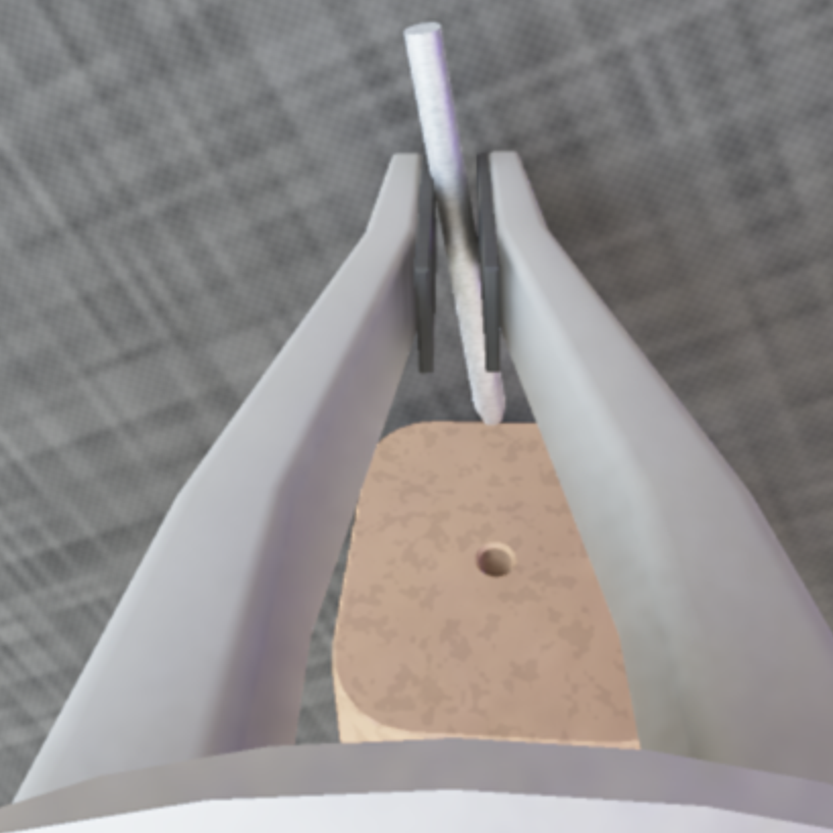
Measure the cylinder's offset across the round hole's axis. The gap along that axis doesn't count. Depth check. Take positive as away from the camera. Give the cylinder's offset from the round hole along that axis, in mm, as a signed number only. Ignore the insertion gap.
+11.2

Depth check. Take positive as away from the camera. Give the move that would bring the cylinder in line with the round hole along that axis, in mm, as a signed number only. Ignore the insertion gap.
-11.2

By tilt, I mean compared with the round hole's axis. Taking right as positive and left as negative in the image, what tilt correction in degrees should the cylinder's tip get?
-7.7°

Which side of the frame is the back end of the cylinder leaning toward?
Left

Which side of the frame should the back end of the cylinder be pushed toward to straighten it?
Right
